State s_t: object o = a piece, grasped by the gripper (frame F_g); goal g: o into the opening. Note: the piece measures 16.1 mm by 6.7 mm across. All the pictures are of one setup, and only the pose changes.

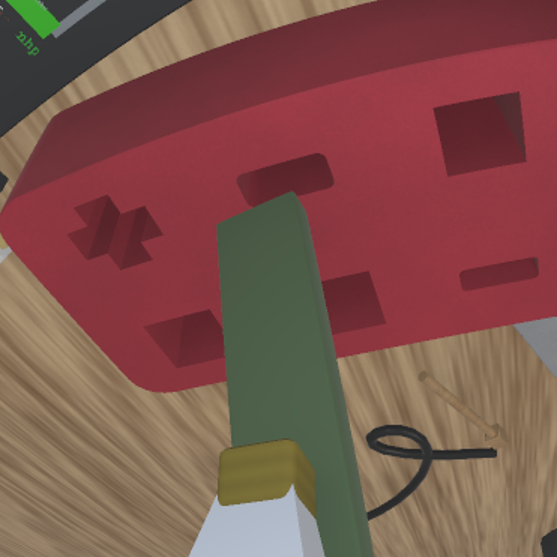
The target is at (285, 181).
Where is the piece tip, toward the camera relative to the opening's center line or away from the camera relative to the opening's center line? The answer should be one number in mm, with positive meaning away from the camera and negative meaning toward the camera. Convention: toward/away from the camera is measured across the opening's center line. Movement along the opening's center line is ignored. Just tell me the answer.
1.8
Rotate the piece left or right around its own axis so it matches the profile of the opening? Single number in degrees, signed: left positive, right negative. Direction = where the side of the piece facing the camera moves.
-6
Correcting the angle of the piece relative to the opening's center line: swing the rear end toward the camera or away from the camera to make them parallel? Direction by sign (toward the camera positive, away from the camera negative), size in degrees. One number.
2
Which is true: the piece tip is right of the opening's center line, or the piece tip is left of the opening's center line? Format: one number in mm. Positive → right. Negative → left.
-4.3

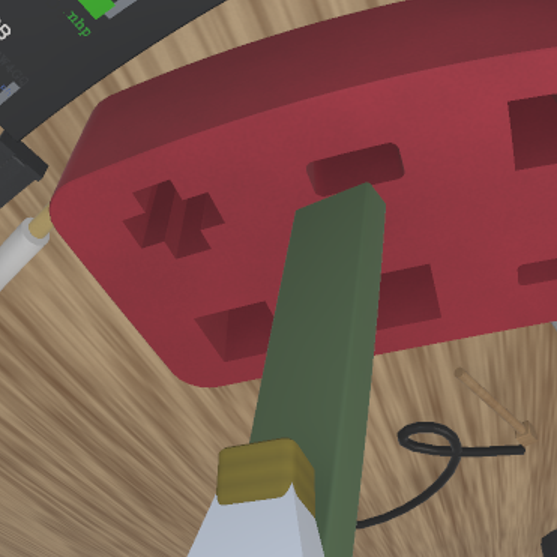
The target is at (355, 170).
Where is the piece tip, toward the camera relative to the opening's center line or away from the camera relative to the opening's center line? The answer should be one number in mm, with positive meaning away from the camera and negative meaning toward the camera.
0.8
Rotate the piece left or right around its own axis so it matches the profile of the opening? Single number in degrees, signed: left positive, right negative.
-17
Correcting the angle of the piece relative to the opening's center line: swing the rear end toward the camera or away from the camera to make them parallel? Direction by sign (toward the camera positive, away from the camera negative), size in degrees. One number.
5
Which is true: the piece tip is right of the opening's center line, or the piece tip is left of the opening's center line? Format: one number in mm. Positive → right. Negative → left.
-3.8

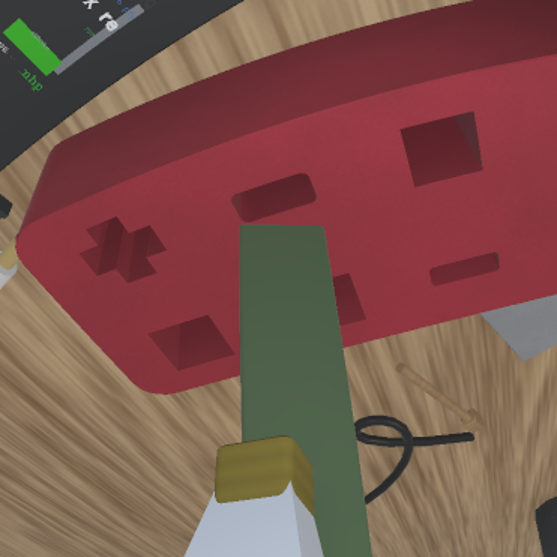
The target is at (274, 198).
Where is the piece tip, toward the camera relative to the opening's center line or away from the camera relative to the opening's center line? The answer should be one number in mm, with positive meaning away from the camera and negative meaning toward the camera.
-6.4
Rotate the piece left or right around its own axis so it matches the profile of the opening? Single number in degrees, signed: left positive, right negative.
23
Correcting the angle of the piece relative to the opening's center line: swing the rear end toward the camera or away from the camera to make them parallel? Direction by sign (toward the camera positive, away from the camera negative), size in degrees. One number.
-1
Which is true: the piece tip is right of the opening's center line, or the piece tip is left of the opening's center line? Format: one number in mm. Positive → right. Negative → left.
0.7

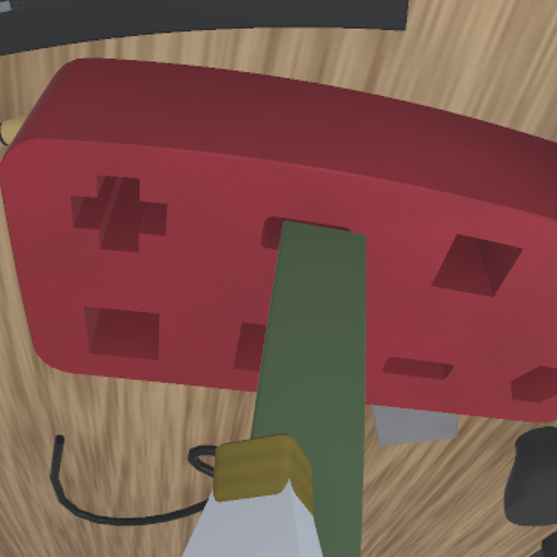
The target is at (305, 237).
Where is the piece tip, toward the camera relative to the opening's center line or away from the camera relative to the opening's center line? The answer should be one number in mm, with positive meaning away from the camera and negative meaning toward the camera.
-6.3
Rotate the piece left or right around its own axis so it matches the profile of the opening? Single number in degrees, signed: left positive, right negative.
-3
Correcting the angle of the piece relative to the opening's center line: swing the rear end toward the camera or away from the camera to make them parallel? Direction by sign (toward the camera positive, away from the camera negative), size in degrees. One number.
-2
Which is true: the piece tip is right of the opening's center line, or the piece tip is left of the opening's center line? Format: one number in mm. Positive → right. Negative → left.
3.3

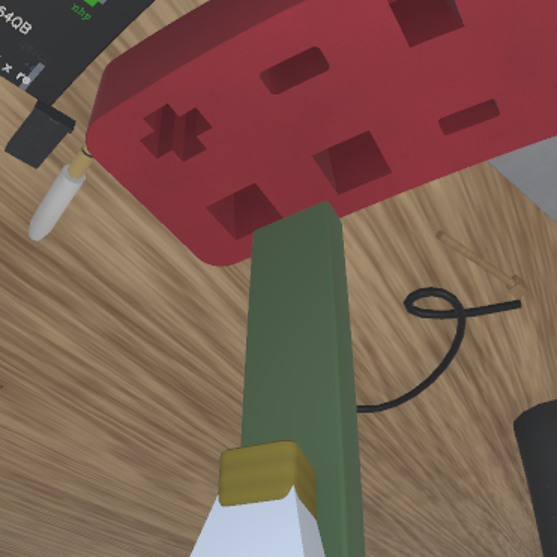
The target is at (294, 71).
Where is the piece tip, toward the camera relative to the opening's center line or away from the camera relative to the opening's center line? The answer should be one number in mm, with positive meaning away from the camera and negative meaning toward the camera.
-4.6
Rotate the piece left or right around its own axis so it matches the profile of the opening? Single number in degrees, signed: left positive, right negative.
0
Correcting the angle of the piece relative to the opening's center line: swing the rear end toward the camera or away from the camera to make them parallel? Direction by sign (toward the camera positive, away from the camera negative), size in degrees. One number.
-5
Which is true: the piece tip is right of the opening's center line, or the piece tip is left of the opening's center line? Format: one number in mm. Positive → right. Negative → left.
-5.4

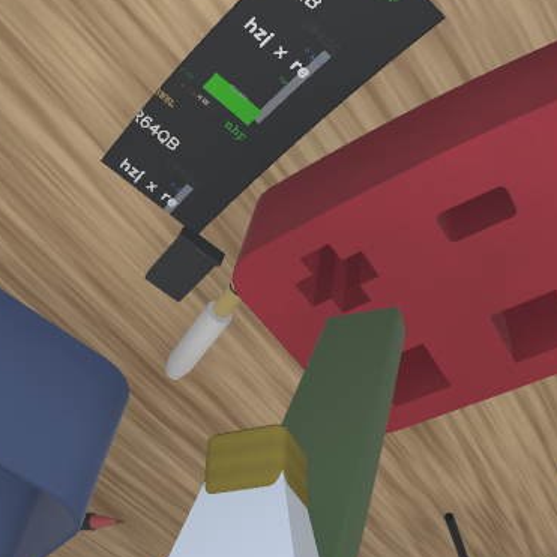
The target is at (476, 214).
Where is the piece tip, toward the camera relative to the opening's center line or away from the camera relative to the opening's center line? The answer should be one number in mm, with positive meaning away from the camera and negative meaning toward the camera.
9.7
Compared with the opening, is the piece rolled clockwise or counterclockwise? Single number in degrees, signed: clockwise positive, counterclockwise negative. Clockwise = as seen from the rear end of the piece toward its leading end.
15
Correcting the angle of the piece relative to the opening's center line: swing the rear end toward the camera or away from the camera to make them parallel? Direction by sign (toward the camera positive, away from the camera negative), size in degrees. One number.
-12
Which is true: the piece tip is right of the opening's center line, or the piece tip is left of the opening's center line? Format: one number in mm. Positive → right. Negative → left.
-27.1
